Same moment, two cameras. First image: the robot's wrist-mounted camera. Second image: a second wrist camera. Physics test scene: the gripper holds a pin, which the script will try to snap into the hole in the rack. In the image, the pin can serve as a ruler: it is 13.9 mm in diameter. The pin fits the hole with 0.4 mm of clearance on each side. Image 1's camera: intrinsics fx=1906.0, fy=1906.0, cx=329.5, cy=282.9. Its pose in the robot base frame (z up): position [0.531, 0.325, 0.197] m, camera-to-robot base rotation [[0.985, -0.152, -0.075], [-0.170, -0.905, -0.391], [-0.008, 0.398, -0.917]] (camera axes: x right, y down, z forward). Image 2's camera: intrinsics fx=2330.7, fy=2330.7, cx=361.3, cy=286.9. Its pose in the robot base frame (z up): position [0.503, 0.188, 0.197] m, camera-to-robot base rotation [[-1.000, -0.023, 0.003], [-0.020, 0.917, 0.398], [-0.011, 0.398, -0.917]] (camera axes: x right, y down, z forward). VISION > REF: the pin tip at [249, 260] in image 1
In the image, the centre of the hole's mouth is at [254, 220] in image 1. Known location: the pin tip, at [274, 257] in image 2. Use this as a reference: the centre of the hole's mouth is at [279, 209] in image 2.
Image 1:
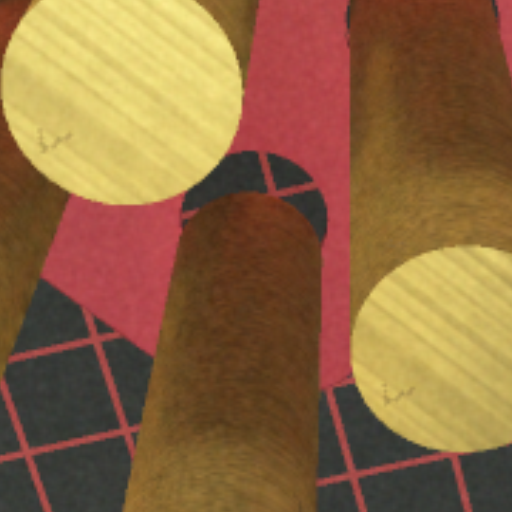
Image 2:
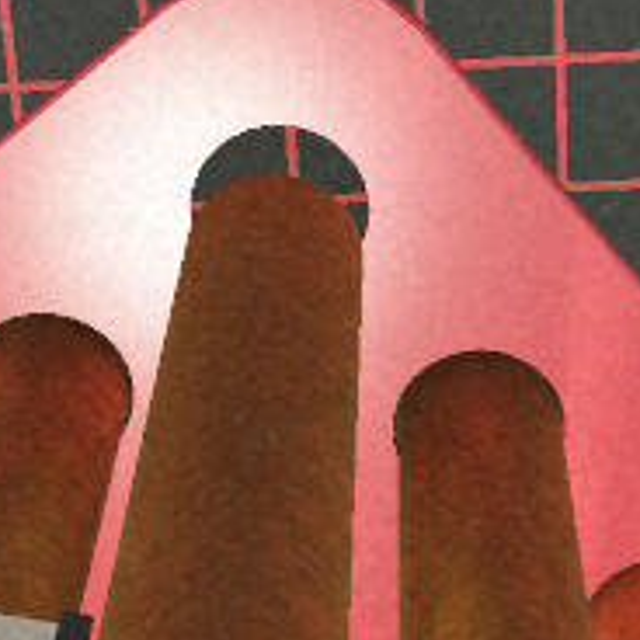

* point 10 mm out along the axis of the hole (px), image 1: [249, 259]
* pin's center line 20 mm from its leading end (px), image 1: [238, 351]
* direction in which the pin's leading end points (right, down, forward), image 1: [0.00, -0.40, 0.92]
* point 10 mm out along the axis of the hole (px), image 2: [273, 257]
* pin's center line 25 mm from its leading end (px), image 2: [255, 400]
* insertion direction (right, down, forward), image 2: [0.01, -0.40, 0.92]
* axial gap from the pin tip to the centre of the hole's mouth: 10 mm
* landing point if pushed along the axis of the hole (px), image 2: [279, 209]
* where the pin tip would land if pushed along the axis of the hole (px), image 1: [254, 220]

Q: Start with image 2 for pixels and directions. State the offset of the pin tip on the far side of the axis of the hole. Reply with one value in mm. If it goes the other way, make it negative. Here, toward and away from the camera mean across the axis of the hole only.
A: 0

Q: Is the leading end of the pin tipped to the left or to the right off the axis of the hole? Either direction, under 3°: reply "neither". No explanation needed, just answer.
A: neither
